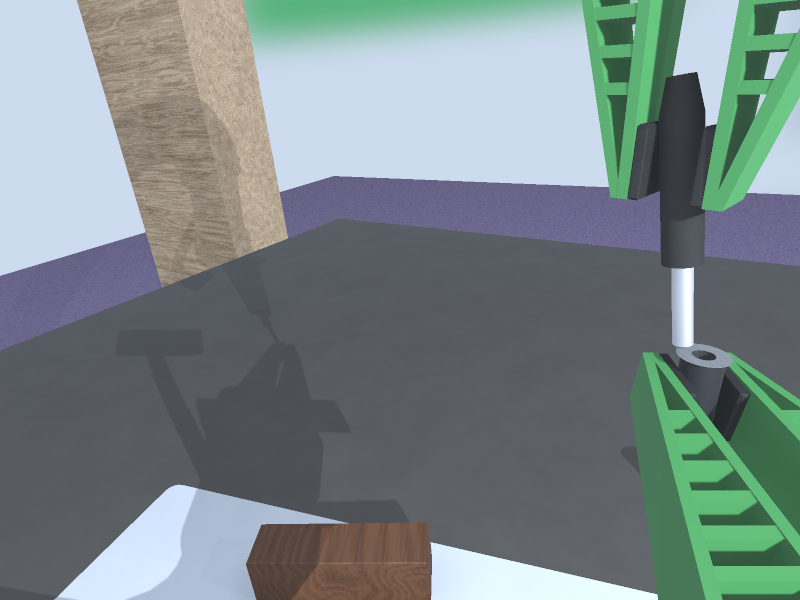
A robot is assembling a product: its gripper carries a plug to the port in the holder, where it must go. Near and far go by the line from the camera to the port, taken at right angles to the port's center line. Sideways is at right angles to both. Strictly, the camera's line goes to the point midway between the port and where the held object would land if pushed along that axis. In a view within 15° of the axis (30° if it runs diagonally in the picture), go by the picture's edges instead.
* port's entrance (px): (703, 355)
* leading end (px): (682, 346)
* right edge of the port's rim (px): (716, 357)
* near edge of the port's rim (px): (703, 360)
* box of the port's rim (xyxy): [691, 350, 716, 360]
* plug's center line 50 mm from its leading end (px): (681, 94)
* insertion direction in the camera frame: [0.03, 0.92, 0.38]
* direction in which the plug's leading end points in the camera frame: [0.16, 0.95, 0.28]

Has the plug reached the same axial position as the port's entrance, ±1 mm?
yes
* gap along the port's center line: 0.6 mm
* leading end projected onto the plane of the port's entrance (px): (682, 348)

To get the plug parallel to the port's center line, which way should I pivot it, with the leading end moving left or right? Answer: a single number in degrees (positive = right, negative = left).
-9

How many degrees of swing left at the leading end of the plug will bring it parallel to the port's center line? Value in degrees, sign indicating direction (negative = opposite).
9

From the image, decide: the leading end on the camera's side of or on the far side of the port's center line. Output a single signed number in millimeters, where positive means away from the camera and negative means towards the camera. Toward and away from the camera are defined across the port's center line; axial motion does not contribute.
1.2
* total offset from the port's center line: 4.3 mm
